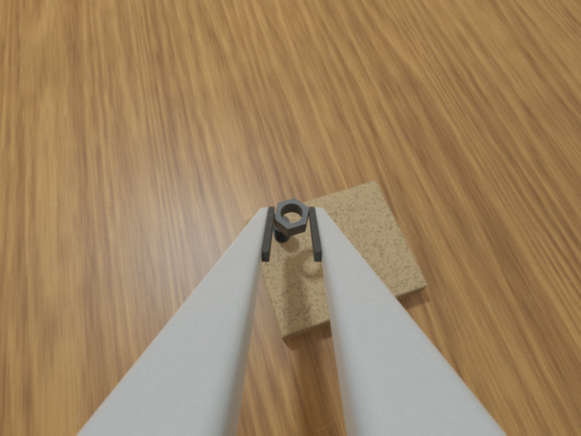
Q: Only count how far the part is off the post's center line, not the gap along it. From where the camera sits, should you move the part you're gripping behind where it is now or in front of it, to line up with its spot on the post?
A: Behind
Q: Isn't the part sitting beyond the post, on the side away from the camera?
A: No
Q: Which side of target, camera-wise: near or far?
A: Near.
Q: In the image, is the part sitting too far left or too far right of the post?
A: Right
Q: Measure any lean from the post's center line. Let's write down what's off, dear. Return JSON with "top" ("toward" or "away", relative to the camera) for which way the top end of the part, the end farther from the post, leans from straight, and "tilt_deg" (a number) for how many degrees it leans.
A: {"top": "away", "tilt_deg": 7}
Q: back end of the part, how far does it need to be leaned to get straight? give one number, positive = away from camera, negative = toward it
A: -7°
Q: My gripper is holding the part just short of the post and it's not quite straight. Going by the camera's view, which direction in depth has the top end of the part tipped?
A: Away from the camera
